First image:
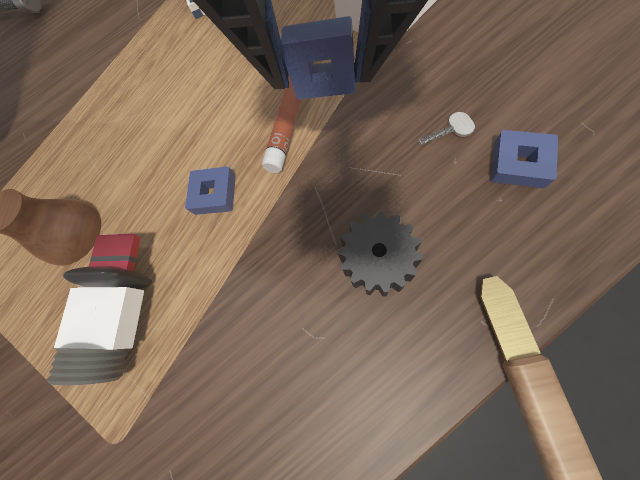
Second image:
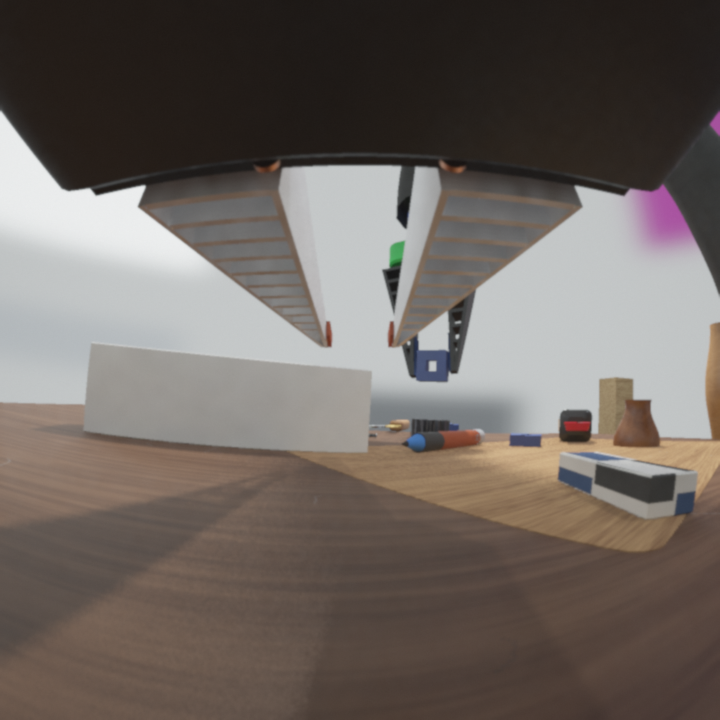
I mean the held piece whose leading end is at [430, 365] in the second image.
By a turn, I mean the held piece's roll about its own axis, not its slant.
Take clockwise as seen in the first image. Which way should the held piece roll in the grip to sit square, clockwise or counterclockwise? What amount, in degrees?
Clockwise, 7°
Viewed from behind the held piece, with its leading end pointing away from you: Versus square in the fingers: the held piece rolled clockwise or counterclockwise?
Counterclockwise
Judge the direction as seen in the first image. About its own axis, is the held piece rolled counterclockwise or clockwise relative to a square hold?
Counterclockwise
